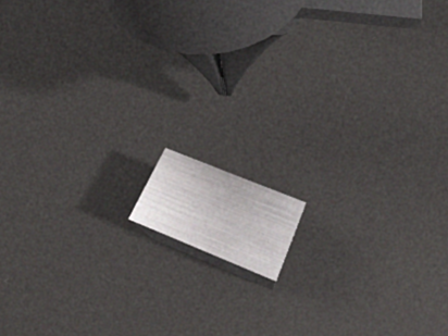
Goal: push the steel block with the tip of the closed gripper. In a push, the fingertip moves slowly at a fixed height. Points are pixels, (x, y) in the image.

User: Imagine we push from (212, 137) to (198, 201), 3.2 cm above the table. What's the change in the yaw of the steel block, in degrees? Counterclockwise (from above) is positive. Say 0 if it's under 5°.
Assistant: 22
